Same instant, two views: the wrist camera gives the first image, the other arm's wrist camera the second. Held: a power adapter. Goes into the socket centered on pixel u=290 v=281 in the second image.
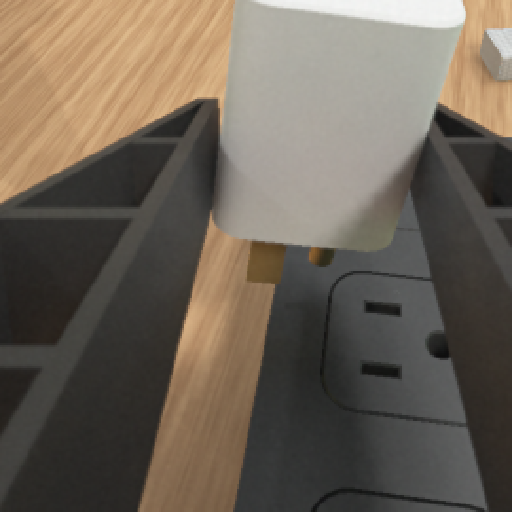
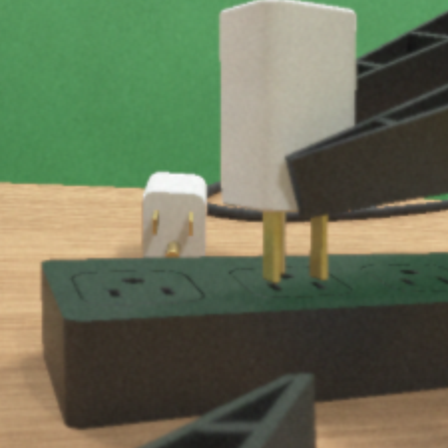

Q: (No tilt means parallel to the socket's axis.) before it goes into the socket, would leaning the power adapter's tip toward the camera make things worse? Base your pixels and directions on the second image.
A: yes
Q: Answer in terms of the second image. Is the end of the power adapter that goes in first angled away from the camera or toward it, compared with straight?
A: toward
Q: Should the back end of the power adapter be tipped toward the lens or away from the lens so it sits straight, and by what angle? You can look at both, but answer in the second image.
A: Toward the lens, 6.5°
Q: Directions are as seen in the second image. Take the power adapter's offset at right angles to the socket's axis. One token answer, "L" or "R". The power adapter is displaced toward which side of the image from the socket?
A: L
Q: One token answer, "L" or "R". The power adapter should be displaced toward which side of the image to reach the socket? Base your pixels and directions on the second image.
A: R
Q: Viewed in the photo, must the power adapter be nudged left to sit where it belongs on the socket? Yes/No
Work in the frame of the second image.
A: No
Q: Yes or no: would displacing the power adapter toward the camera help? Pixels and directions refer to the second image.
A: No
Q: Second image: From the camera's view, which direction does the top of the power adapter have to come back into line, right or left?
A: Right
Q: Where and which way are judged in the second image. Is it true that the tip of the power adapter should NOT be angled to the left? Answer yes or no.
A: no
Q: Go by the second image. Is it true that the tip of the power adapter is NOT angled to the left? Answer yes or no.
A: yes
